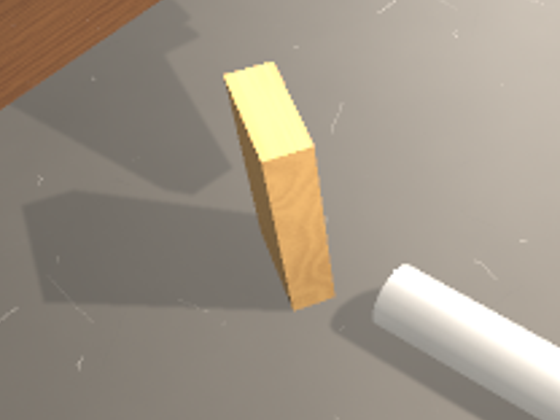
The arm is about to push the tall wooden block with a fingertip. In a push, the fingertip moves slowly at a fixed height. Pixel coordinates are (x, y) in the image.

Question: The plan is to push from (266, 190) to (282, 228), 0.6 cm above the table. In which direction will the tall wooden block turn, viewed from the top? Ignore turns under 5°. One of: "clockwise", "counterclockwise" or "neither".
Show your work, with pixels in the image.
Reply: In the image, it goes mostly down.
The center of mass is at (283, 195). Projected to the push's height, it's at (295, 255).
The push's line passes through the center of mass.
Pushing down, through the center of mass, slides it with almost no turn.
Answer: neither
